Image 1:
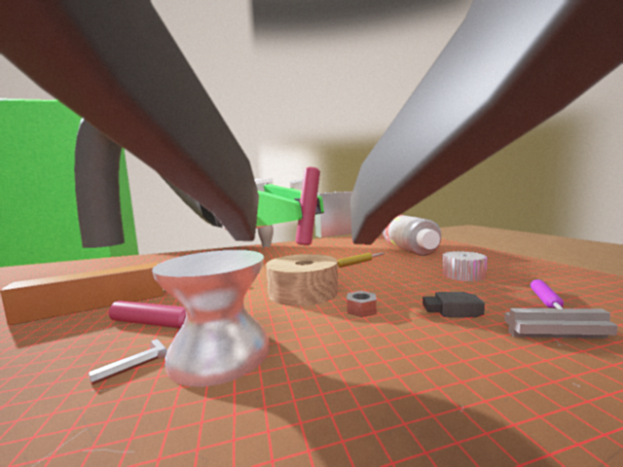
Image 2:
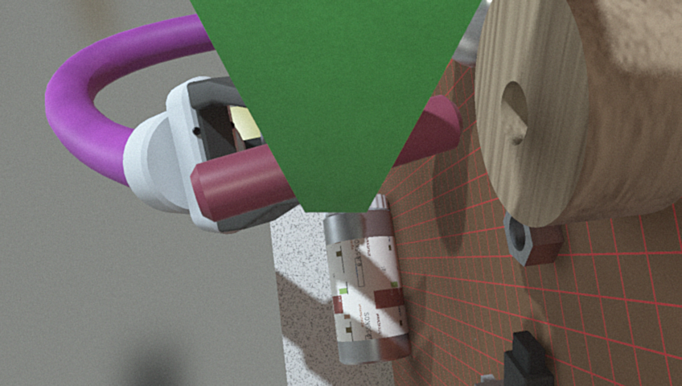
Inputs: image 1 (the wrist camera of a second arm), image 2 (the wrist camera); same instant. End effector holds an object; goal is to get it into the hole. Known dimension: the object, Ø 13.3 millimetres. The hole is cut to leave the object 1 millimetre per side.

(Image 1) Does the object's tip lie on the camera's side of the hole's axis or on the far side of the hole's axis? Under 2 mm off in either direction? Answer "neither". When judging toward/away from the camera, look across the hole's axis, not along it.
neither
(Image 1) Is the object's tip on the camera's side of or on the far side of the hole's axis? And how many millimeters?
0.2 mm to the camera's side
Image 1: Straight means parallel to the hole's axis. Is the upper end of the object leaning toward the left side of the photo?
No
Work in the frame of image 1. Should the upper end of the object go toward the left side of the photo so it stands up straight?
Yes
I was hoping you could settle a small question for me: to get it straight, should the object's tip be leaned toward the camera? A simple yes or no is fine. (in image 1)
No
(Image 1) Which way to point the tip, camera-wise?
Away from the camera.
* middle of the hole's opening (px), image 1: (304, 262)
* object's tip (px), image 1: (303, 245)
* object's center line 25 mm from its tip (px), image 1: (307, 214)
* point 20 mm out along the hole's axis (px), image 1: (303, 238)
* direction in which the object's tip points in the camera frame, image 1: [-0.12, 0.99, 0.01]
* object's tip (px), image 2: (453, 120)
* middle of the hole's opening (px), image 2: (513, 113)
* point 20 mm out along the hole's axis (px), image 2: (431, 122)
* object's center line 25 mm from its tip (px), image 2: (355, 149)
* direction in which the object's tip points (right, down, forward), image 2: [0.94, -0.29, 0.18]
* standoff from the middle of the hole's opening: 14.7 mm
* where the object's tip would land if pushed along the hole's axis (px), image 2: (513, 113)
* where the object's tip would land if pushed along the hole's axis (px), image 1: (304, 262)
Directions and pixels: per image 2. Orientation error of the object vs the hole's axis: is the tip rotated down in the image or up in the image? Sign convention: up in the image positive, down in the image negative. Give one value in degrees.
+10
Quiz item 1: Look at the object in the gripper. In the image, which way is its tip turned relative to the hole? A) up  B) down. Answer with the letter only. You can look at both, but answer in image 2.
A
